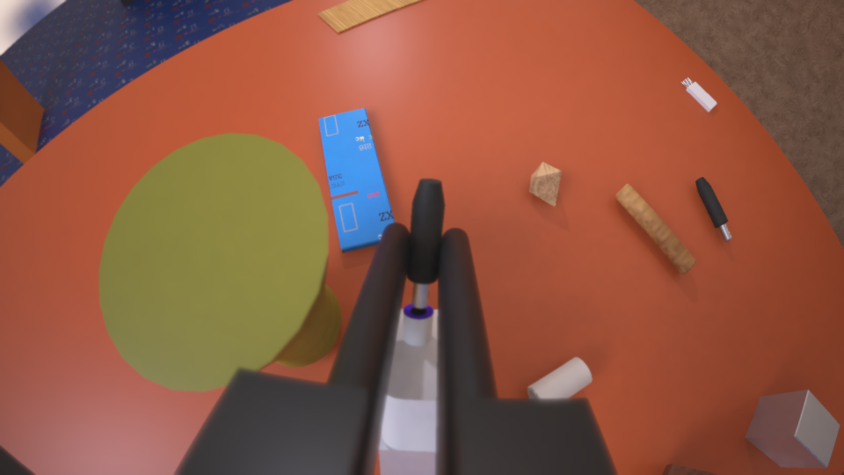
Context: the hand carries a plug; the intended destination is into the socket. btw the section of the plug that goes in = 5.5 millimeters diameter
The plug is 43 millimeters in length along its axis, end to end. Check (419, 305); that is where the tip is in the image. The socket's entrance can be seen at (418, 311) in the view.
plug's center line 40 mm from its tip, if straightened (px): (424, 189)
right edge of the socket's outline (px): (426, 311)
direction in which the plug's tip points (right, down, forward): [-0.08, 0.93, 0.36]
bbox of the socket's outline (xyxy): [409, 306, 426, 315]
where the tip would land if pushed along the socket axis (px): (419, 309)
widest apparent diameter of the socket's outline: 17 px
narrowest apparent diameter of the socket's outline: 9 px

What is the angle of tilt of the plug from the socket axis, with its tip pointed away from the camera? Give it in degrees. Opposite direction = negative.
0

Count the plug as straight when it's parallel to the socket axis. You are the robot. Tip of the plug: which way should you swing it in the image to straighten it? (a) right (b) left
a

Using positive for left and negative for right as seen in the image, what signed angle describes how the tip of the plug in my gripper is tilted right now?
2°
